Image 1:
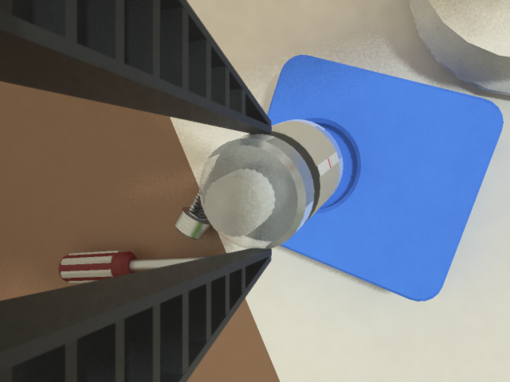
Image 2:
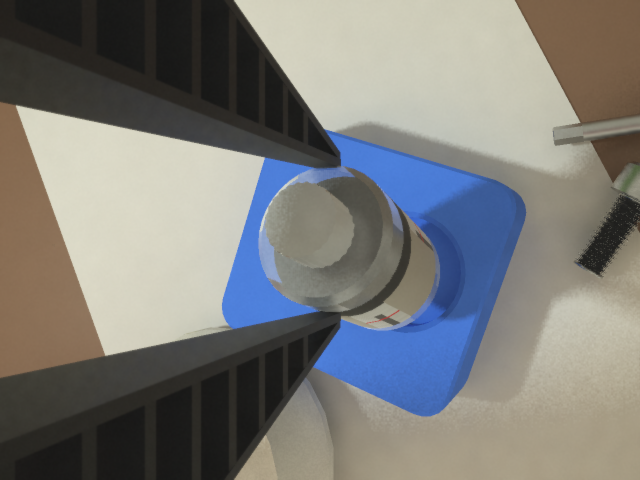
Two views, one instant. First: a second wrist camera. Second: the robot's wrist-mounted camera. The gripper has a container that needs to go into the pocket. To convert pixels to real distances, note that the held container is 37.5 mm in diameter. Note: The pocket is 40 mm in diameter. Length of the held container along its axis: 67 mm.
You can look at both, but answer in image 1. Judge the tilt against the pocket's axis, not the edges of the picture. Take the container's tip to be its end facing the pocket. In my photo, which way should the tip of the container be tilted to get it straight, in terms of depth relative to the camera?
Toward the camera
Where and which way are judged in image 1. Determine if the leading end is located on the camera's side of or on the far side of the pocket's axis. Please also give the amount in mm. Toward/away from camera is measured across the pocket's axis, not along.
Camera's side, 0.6 mm
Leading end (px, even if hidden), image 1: (299, 163)
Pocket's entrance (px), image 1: (312, 165)
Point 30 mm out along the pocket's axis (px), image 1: (290, 162)
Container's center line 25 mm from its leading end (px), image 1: (279, 176)
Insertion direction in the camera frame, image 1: [0.40, 0.00, 0.92]
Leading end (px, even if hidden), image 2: (385, 274)
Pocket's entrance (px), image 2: (404, 271)
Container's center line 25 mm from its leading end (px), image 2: (360, 258)
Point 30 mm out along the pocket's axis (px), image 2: (377, 276)
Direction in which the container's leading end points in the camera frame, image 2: [0.39, 0.24, 0.89]
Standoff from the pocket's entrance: 20.3 mm
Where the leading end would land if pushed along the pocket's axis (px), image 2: (402, 271)
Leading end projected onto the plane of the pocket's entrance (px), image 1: (314, 165)
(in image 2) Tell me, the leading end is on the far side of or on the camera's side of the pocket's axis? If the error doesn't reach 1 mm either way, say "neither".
neither
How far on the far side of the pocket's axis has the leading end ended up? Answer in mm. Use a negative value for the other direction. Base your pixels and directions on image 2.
+0.6
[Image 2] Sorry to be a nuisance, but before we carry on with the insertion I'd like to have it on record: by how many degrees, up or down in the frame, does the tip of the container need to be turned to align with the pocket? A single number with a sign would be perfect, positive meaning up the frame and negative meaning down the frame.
+14.0°
